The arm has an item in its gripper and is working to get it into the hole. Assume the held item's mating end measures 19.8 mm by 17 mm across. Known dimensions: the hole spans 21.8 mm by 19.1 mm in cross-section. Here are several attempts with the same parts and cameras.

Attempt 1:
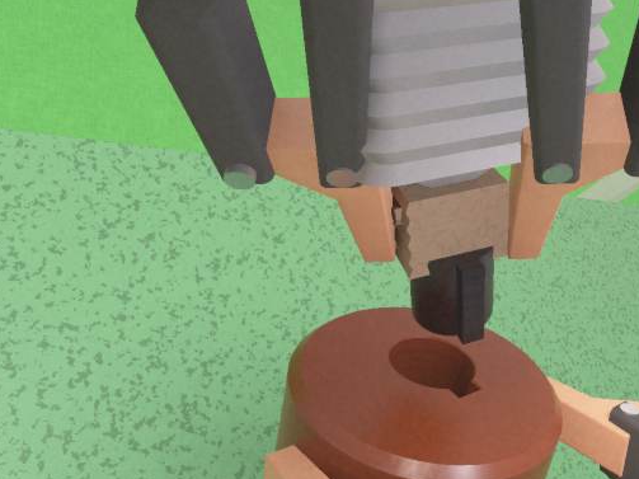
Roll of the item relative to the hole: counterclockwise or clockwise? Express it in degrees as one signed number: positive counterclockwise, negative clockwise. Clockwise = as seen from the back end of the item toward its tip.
-20

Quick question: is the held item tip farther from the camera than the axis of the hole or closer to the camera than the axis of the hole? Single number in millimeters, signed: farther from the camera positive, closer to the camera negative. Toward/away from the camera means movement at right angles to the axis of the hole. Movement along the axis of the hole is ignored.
-1.3

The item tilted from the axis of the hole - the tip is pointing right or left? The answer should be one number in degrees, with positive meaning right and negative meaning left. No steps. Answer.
12

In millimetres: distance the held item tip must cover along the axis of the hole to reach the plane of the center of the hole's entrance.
13.8 mm

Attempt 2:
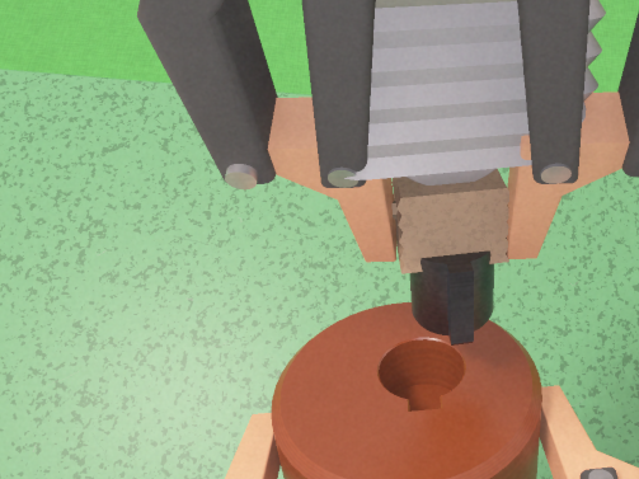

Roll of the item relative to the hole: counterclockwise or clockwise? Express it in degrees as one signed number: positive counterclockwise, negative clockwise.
4

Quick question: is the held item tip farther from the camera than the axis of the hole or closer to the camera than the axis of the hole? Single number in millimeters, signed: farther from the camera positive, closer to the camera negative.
-0.9

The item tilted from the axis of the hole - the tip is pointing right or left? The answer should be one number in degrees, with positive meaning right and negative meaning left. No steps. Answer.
0

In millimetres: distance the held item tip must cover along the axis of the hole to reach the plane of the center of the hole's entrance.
16.3 mm

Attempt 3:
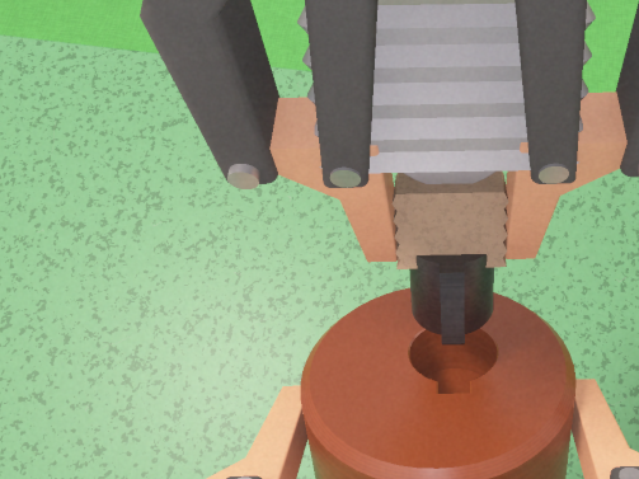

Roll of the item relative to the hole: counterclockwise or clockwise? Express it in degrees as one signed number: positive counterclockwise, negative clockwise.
0

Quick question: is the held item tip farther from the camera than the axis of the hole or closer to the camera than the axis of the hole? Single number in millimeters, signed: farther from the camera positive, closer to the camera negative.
0.0

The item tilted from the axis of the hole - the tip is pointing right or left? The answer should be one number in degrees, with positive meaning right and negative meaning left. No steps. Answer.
0

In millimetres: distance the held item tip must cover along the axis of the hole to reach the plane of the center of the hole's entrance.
11.1 mm

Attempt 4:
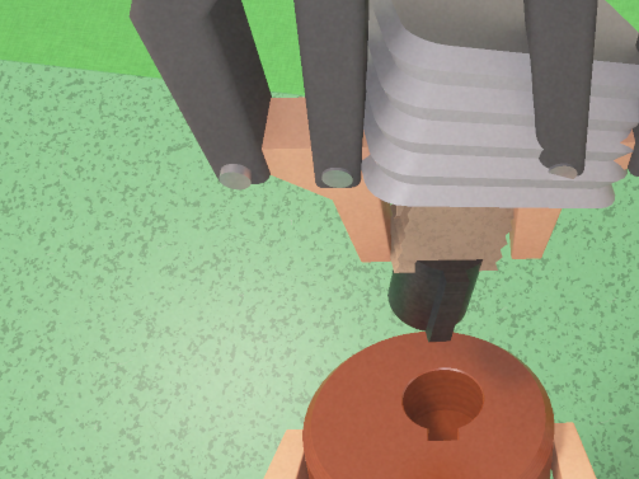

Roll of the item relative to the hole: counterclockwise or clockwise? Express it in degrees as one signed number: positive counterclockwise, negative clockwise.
14

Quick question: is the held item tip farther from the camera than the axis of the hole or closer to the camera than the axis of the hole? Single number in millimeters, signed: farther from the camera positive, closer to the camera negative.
-1.5

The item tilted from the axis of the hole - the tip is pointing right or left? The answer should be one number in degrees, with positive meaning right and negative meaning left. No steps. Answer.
-13

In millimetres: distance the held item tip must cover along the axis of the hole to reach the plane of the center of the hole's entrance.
29.9 mm

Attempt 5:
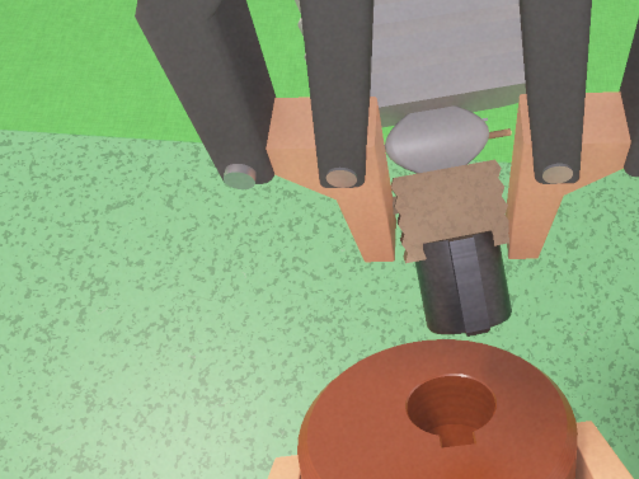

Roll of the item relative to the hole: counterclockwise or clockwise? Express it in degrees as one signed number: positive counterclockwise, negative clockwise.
2

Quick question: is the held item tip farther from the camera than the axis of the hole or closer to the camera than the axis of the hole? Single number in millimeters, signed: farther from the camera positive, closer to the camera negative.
-3.1

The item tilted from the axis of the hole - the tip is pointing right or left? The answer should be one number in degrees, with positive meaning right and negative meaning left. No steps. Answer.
9

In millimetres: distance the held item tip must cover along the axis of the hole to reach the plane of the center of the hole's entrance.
22.6 mm

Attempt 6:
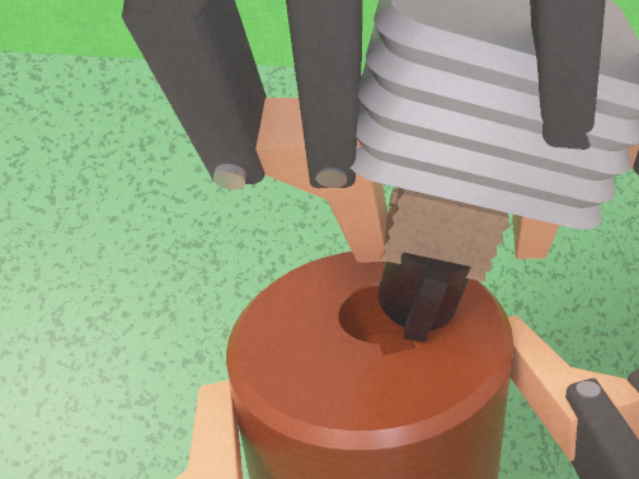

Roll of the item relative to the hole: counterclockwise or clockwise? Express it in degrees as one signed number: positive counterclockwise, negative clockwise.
-20

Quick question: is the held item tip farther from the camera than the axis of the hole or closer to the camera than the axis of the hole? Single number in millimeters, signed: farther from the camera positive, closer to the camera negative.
0.0

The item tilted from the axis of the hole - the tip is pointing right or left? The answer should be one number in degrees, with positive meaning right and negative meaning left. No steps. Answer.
-13

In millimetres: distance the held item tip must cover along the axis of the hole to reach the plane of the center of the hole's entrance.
2.5 mm

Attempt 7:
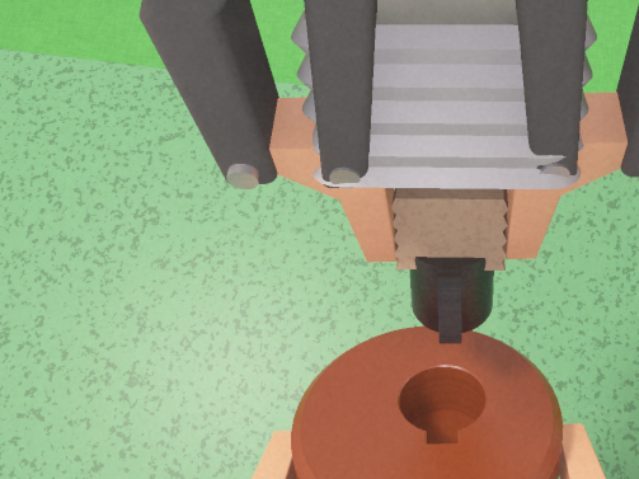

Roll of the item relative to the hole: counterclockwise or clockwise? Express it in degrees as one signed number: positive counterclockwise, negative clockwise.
-3

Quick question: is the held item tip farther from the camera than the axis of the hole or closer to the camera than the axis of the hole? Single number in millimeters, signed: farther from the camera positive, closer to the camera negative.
5.2

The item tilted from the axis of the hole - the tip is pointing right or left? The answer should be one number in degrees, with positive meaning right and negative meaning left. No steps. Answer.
0

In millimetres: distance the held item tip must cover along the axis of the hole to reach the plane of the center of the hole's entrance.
21.2 mm

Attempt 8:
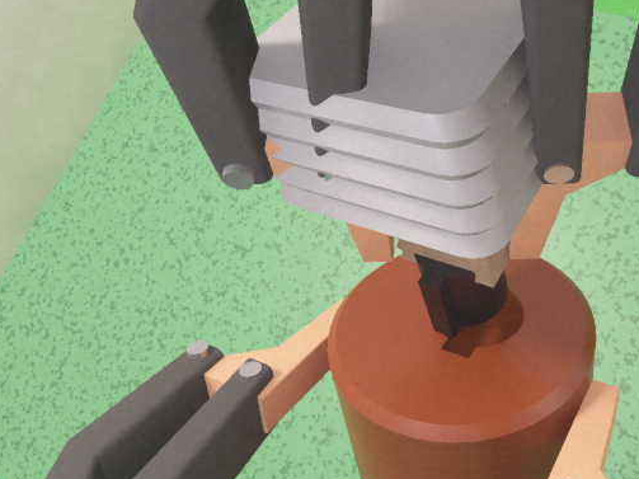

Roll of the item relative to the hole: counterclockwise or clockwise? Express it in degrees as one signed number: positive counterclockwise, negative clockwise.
-2

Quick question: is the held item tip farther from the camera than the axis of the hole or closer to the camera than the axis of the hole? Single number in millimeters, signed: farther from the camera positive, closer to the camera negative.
0.5

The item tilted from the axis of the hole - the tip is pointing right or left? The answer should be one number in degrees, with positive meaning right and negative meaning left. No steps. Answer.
6

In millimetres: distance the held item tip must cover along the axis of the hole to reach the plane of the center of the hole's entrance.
5.2 mm
